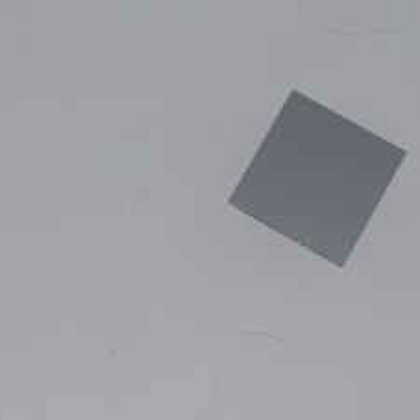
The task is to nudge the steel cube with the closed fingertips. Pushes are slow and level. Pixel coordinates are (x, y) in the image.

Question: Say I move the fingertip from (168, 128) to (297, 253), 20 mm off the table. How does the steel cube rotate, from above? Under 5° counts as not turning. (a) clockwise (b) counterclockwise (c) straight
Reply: b
